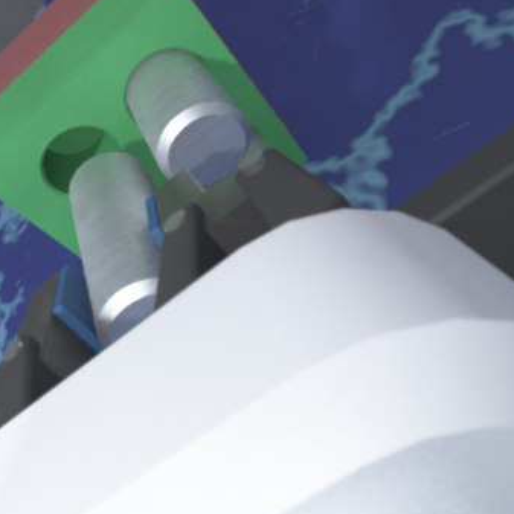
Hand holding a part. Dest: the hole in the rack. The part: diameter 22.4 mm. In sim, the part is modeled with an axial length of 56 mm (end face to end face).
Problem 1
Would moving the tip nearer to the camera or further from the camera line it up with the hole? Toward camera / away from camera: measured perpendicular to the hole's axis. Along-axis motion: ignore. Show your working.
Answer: Tip at (109, 186), hole at (83, 164)
Gap along the axis ≈ 10.4 mm
Pushed straight in, it lands at (102, 165)
Its miss has a component of 7.0 px further from the camera
Scale that way ≈ 2.95 px/mm
Offset = 7.0 / 2.95 = 2.4 mm
Final answer: Nearer

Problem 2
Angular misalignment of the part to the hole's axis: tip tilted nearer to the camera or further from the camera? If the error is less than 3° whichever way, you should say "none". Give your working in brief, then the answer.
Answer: Tip at (109, 186)
50 mm back along its center line: (149, 310)
If it were straight, that would be at (159, 323)
The difference has a component of 15.2 px nearer to the camera
At about 3.22 px/mm, that's 15.2 / 3.22 = 4.7 mm
Its tail end leans asin(4.7 / 50) = 5° that way, so its tip points further from the camera
Final answer: Further
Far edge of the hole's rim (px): (94, 195)
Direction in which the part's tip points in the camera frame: [-0.17, -0.55, 0.82]
